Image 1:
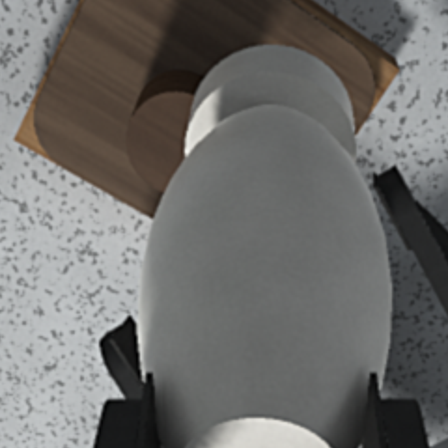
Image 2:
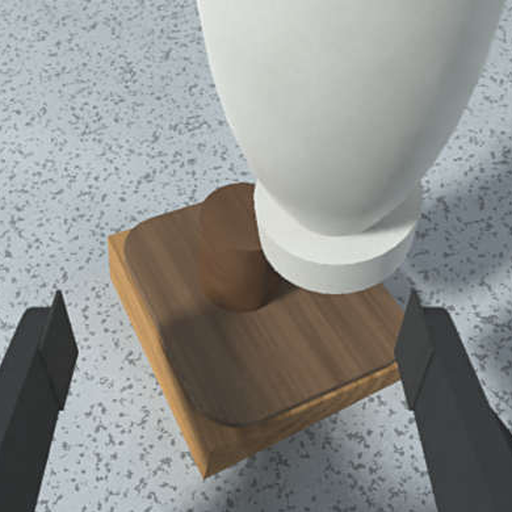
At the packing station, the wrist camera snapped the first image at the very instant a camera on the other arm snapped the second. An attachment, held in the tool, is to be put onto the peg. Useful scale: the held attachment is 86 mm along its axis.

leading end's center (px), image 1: (271, 126)
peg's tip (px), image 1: (177, 144)
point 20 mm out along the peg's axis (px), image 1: (172, 175)
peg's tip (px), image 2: (246, 215)
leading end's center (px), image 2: (335, 227)
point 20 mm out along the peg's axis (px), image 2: (253, 136)
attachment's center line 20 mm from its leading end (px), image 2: (338, 160)
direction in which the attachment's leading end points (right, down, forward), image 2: [0.13, 0.42, 0.90]
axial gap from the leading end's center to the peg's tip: 4 mm
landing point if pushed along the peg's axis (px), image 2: (331, 239)
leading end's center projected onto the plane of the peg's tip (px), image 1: (270, 121)
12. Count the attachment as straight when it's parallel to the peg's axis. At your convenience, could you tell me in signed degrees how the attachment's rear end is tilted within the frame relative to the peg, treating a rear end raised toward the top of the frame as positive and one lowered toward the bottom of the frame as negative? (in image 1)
-13°
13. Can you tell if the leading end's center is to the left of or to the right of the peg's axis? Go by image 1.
right
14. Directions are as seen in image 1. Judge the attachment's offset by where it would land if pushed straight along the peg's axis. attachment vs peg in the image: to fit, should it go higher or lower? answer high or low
low
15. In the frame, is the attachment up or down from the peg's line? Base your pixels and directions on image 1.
It's up from the line in the frame.
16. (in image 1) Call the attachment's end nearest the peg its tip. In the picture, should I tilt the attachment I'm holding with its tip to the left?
Yes
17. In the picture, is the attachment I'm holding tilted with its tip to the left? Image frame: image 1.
No
